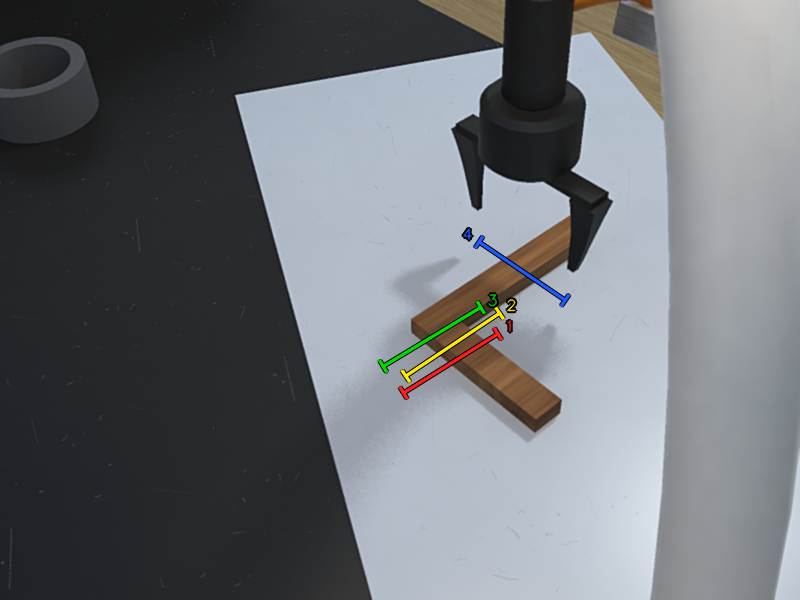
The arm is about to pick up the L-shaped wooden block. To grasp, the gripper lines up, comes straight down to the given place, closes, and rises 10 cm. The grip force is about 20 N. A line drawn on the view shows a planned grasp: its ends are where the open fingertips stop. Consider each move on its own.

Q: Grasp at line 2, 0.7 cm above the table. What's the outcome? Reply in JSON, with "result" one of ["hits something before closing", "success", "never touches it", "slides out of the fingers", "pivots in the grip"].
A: {"result": "success"}

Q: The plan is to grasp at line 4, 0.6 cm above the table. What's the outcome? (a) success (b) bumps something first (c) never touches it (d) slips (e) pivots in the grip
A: a
